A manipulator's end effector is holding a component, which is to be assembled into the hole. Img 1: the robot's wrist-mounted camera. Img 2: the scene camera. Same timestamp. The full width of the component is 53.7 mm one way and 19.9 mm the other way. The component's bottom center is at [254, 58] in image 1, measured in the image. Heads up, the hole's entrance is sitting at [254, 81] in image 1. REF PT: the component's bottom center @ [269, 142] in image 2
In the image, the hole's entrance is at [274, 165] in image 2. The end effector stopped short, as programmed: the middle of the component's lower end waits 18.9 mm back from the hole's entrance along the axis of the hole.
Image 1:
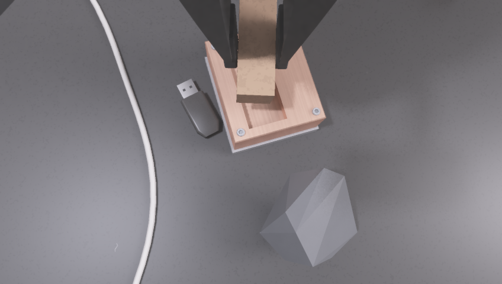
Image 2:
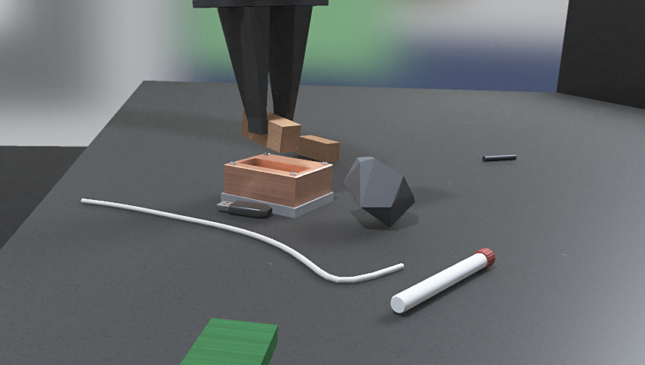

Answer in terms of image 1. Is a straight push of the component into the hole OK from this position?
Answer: Not yet. Tilt the component's tail end 7° further from the camera, pivoting on its bottom. Turn it 18° anticlockwise, as seen from its tail end. Shift the component 2.8 mm to the right and 5.9 mm nearer to the camera. Then slide it straight in.
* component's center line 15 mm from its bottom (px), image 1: [256, 49]
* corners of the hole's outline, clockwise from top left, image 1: [223, 44], [260, 35], [287, 118], [249, 129]
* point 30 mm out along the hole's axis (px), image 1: [259, 60]
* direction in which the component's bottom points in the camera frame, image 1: [-0.07, 0.05, 1.00]
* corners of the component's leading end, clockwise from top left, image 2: [241, 134], [259, 133], [298, 150], [279, 153]
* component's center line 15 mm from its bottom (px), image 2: [270, 125]
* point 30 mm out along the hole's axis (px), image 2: [275, 130]
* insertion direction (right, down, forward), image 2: [-0.05, 0.97, 0.23]
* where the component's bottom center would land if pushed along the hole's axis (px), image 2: [268, 164]
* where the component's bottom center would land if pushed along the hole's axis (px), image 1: [252, 71]
